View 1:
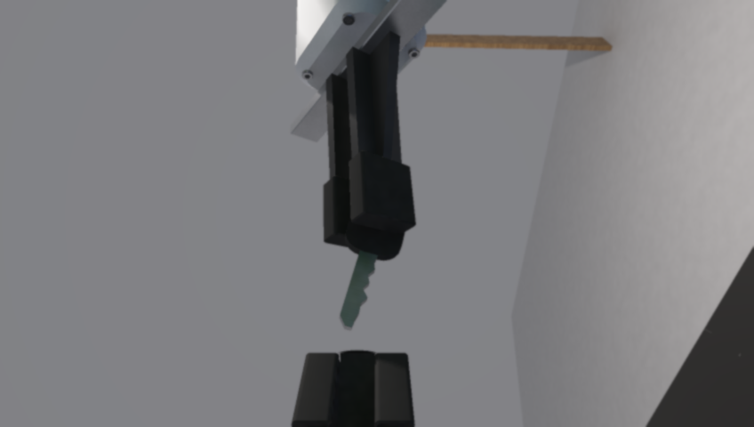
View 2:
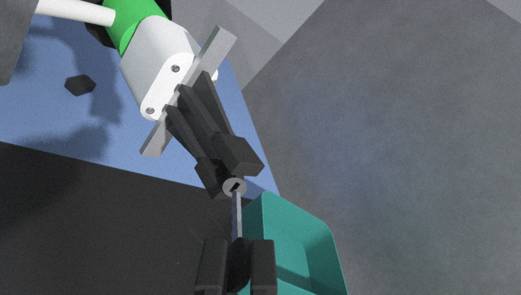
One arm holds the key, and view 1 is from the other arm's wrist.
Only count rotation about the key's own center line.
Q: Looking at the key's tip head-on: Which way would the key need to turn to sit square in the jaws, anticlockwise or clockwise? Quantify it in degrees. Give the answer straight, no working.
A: clockwise, 28°
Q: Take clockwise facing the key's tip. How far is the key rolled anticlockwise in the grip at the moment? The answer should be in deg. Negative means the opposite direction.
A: 28
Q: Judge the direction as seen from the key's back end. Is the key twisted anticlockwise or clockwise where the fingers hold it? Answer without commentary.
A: clockwise
